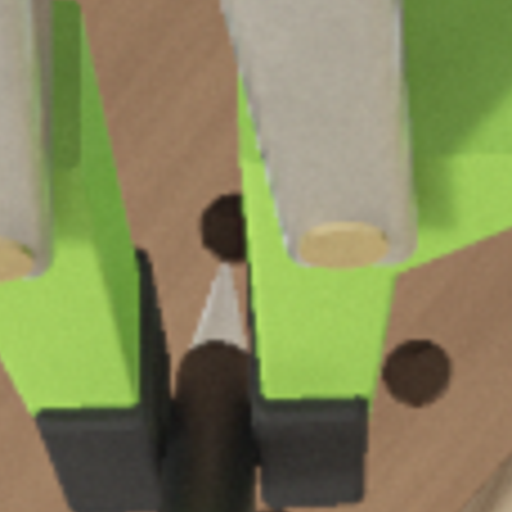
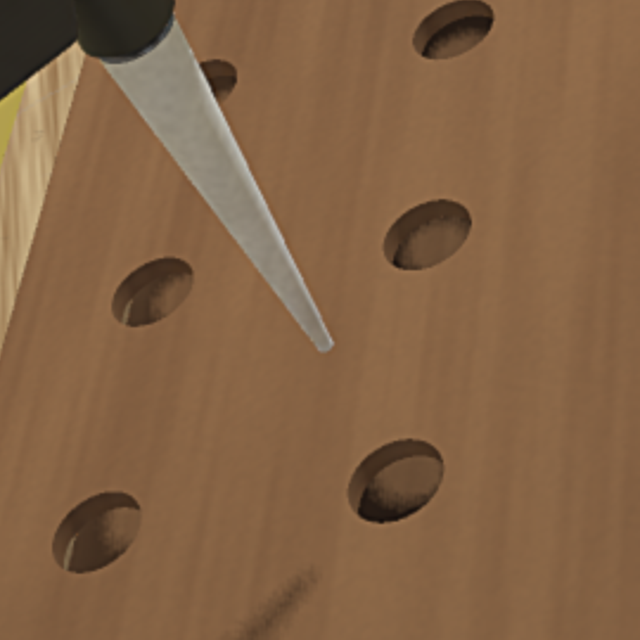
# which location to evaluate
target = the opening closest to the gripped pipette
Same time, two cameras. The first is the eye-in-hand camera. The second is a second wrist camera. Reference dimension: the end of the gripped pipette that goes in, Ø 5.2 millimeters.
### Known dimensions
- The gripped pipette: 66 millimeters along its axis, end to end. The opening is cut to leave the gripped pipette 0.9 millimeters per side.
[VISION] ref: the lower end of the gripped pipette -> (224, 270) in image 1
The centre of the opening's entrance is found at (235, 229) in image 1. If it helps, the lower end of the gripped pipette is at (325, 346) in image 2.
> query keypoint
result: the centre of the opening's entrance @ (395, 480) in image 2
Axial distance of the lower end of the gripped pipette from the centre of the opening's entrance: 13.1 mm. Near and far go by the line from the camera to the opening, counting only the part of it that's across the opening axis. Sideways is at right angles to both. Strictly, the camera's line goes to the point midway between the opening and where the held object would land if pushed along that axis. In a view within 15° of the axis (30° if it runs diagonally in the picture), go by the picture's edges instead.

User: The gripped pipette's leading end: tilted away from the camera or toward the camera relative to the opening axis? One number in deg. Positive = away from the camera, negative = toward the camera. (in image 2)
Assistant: 0.0
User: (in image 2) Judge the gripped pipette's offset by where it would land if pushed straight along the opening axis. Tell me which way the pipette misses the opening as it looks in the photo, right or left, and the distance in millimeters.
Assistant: Right, 0.7 millimeters
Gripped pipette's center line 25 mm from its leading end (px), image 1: (218, 360)
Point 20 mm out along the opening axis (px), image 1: (231, 290)
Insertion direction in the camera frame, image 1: [-0.04, -0.35, 0.93]
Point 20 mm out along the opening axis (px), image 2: (275, 283)
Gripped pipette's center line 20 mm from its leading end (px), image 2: (194, 132)
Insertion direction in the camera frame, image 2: [0.41, 0.74, 0.54]
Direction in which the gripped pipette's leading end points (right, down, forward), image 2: [0.41, 0.73, 0.54]
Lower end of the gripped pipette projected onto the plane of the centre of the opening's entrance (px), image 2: (402, 472)
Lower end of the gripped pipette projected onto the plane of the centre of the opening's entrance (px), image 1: (227, 231)
